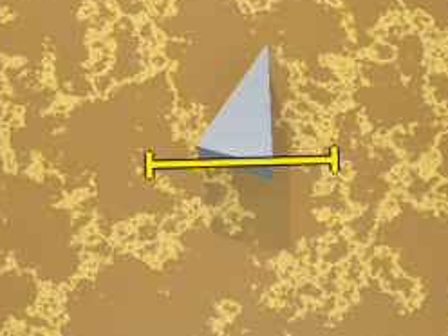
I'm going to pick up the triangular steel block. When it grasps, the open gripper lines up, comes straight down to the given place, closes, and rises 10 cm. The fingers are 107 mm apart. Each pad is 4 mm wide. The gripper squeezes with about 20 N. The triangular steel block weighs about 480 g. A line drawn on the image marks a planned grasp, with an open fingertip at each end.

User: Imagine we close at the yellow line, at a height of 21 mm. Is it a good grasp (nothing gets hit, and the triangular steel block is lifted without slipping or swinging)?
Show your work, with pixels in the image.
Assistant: Open fingertips: (149, 164) and (334, 159)
Way in: clear.
The fingers overlap it by 18 mm from their tips.
They meet a corner or a slope.
That's too steep for friction to hold.
Answer: No.
